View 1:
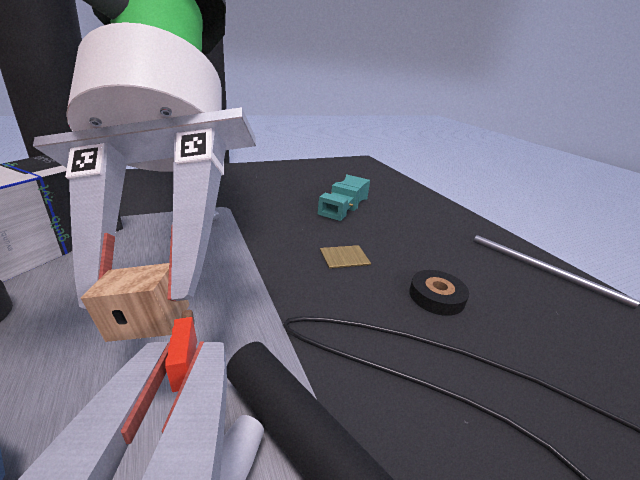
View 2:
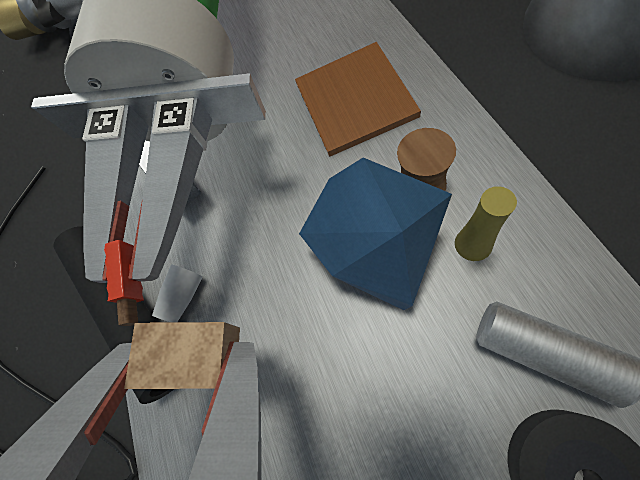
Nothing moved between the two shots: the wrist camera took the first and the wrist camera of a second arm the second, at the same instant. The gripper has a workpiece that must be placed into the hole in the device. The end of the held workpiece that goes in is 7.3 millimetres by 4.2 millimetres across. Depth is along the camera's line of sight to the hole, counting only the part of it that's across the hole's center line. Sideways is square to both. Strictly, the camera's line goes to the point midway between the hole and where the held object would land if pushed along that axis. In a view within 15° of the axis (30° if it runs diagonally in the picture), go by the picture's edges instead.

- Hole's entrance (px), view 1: (119, 317)
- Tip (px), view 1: (188, 316)
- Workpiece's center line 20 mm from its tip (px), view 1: (182, 351)
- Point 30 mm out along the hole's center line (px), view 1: (72, 377)
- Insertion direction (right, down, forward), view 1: [0.00, -0.46, 0.89]
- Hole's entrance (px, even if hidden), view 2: (200, 325)
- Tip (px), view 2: (128, 324)
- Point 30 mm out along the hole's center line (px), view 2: (208, 247)
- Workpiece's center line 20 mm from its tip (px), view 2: (124, 273)
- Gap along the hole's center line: 1 mm
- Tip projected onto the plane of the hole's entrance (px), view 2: (128, 326)
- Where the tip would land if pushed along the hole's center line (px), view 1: (188, 315)

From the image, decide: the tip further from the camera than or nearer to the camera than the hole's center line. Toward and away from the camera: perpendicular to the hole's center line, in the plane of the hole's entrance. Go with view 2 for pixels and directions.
Further

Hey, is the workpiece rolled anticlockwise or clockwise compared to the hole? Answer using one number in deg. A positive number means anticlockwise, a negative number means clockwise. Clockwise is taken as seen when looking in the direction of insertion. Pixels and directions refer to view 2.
-7

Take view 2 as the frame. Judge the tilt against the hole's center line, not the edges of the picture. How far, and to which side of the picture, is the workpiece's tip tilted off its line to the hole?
13° to the right

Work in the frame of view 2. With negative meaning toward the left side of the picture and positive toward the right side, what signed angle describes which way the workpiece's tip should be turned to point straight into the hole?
-13°

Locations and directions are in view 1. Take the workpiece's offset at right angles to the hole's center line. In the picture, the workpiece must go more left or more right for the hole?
More left

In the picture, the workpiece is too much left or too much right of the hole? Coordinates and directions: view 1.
Too much right
